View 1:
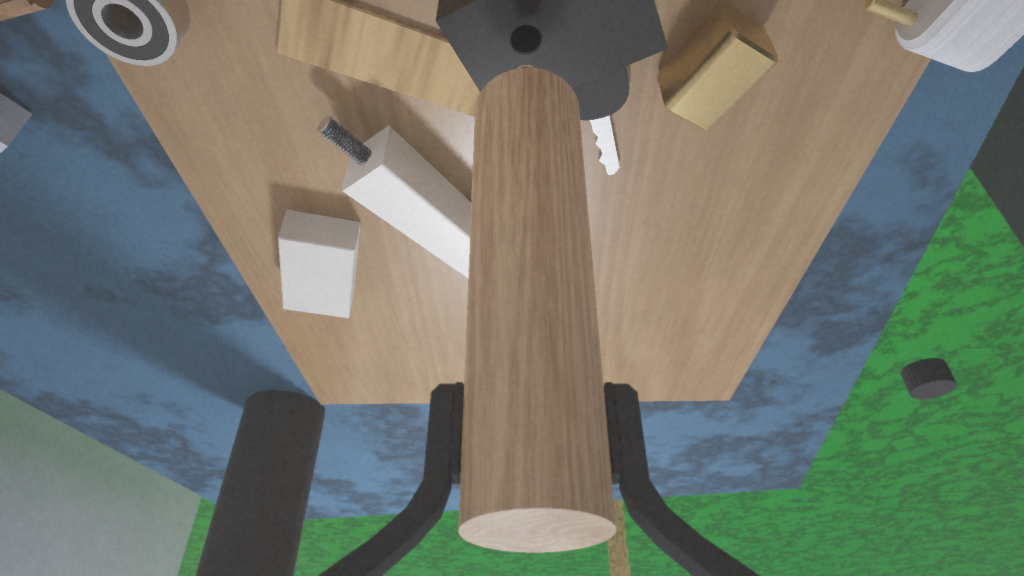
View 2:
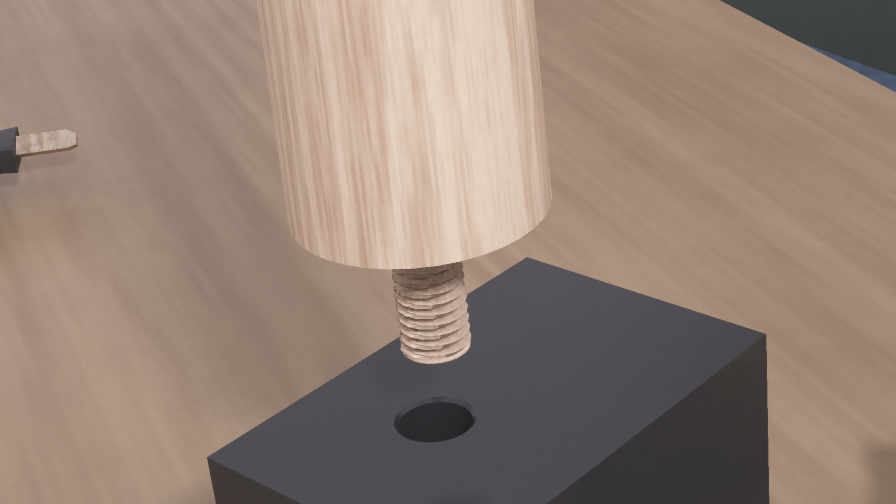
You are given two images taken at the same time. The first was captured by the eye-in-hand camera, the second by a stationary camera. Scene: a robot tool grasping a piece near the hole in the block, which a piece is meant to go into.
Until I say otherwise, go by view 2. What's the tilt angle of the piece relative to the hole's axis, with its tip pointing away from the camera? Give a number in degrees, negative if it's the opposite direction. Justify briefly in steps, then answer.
If it were straight, the piece would be seen about 60° from end-on
It's seen about 60° from end-on
Its rear end leans 60 - 60 = 0°
=> 0

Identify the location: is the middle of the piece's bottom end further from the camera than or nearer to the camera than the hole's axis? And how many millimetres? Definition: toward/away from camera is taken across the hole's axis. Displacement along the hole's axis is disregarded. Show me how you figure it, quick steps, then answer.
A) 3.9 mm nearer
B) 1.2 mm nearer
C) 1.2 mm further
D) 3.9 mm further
View 2: tip at (436, 347), hole at (435, 419)
View 1: tip at (526, 76), hole at (526, 39)
Let g be the gap along the axis, d the offset away from view 2's camera, and s the offset to the right in view 2
s ≈ 1.1 mm
In view 2 it looks 7.9 mm out along the axis: 0.84 g + 0.54 d = 7.9
In view 1 it looks 9.6 mm out along the axis: 0.51 g - 0.81 d + 0.29 s = 9.6
Solving: g = 11.9 mm, d = -3.9 mm
=> A
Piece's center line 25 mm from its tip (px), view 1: (527, 132)
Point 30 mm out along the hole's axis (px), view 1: (527, 102)
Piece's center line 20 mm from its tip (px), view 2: (417, 184)
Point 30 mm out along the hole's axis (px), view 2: (406, 185)
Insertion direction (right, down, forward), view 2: [0.10, 0.88, 0.46]
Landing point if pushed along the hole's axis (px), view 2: (447, 436)
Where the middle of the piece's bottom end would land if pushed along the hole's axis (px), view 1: (525, 52)
